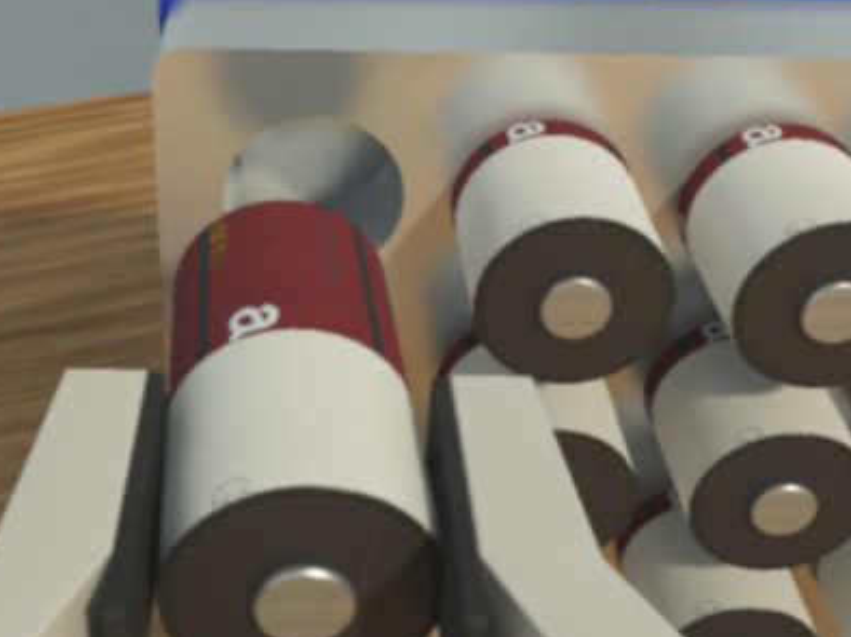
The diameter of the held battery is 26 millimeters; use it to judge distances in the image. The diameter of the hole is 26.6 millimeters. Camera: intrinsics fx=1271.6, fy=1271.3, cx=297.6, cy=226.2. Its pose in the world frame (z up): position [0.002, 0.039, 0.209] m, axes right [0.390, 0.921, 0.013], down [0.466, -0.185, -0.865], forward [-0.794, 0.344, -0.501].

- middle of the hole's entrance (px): (314, 198)
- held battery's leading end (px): (279, 290)
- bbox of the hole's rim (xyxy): [224, 116, 404, 274]
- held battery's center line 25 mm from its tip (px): (289, 420)
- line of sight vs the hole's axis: 29°
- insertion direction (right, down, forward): [0.01, -0.50, 0.87]
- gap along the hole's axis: 33.2 mm
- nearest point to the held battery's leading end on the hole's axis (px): (314, 326)
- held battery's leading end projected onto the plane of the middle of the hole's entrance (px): (284, 166)
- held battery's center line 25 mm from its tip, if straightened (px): (274, 419)

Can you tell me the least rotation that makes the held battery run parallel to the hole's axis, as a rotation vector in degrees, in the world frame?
[0, 0, -4]

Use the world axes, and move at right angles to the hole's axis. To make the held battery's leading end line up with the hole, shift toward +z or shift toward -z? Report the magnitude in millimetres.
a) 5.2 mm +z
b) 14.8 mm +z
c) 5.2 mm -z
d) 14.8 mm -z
c

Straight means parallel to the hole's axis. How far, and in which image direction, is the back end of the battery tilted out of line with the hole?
4° to the right

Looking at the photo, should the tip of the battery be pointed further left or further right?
It should be pointed further right.

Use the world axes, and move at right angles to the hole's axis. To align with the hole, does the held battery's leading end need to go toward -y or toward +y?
+y

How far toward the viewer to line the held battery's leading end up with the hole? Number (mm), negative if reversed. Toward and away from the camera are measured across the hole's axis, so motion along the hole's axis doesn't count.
-5.2

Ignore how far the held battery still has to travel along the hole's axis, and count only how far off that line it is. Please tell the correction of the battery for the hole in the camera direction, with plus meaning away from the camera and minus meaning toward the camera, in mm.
+5.2 mm

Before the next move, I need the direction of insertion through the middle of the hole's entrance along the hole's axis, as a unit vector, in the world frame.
[-0.92, 0.40, 0.00]
